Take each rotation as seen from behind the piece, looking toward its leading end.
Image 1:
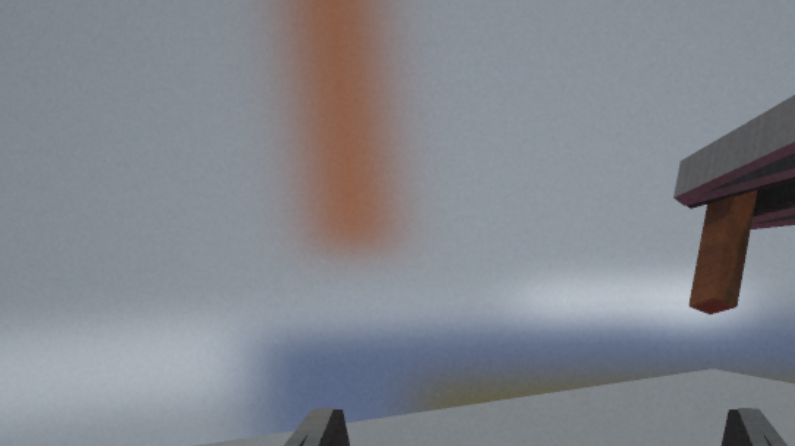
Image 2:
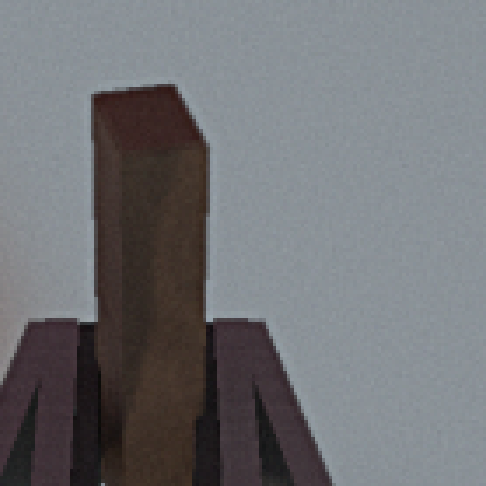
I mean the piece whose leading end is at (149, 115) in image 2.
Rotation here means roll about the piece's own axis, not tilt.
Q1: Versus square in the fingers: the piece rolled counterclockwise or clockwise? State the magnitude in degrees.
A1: Clockwise, 14°
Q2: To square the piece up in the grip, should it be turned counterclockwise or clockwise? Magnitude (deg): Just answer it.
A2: Counterclockwise, 14°
